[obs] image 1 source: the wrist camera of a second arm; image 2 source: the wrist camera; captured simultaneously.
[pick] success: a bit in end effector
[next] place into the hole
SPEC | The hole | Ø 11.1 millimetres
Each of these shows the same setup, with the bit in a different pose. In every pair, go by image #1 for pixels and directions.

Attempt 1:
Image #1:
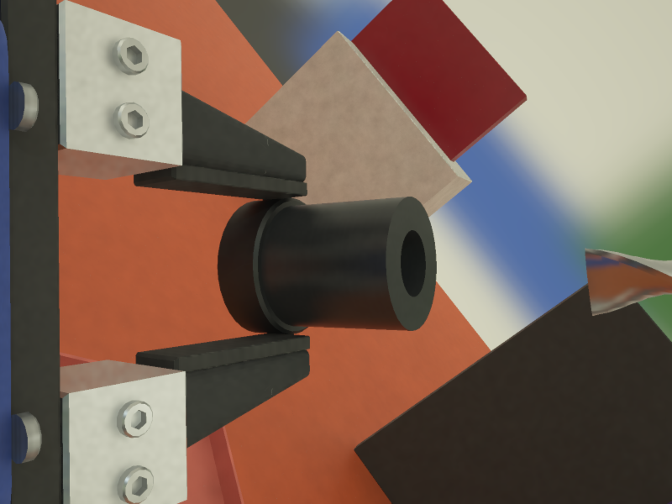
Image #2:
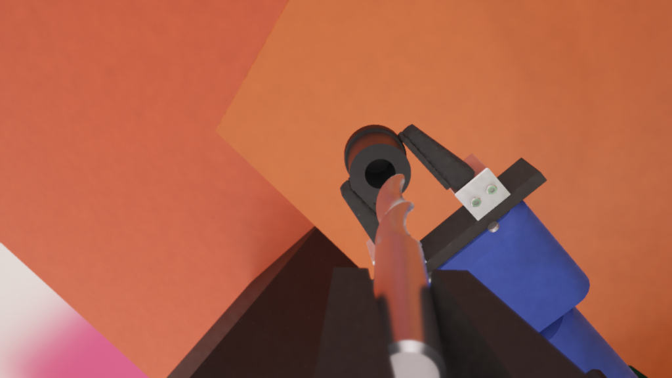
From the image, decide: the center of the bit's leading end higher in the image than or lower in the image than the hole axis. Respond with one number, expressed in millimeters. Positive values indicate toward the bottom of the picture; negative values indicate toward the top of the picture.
3

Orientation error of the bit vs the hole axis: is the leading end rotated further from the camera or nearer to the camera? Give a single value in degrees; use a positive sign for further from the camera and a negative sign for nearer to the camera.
-3

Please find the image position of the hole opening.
(413,263)

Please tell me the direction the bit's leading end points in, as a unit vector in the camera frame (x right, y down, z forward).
[-0.89, 0.09, 0.44]

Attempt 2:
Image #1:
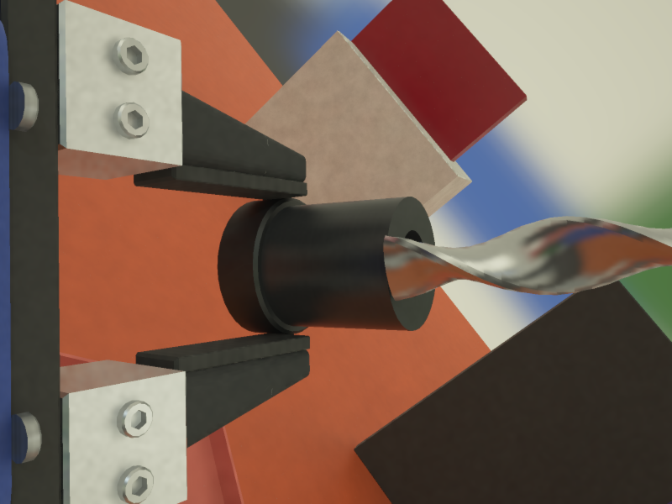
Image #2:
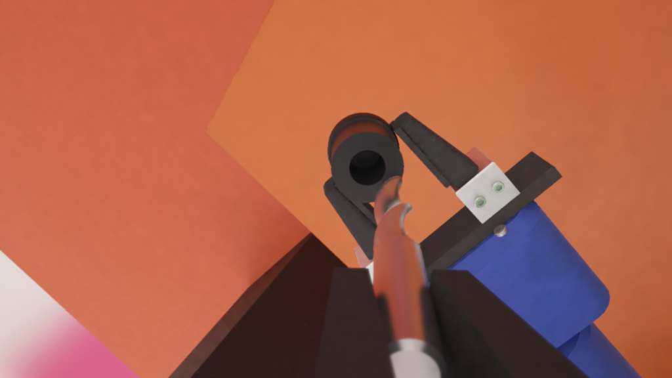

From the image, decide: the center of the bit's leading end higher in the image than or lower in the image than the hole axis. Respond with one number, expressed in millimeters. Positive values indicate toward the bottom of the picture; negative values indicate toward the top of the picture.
1

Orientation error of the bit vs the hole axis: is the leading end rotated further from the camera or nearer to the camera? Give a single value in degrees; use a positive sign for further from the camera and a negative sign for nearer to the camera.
-3

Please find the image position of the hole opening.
(413,263)

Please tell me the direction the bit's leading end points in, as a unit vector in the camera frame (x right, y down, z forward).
[-0.89, 0.08, 0.45]
